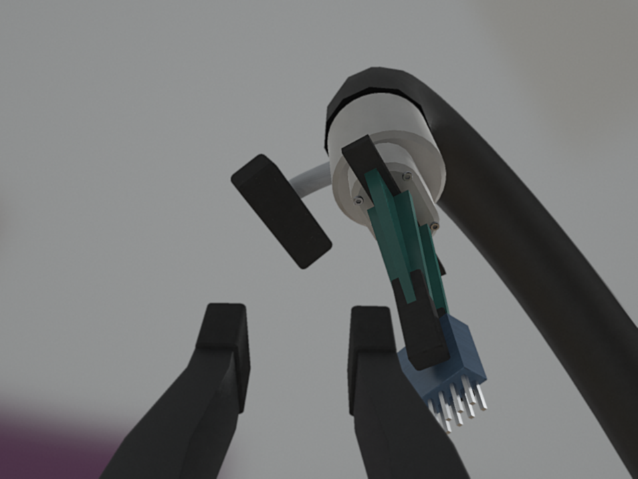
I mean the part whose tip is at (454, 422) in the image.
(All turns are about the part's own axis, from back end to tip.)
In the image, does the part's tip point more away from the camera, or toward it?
Toward

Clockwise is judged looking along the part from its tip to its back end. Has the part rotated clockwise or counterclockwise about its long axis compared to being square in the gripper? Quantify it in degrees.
Counterclockwise, 22.4°
